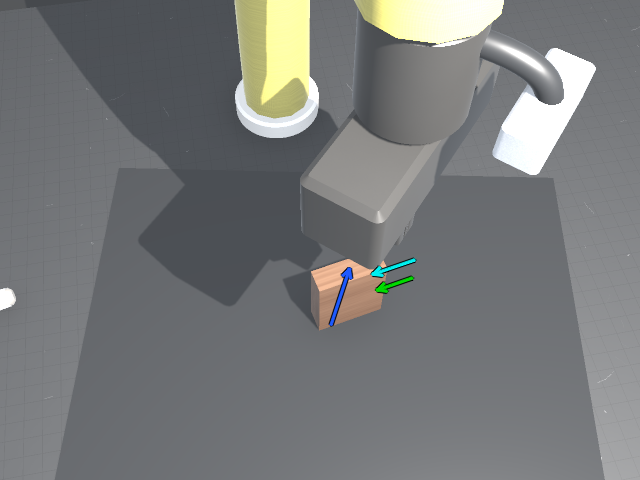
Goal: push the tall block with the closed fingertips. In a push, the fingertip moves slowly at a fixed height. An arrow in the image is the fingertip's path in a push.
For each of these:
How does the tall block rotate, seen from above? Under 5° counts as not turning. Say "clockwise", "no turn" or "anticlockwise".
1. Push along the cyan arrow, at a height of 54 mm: no turn
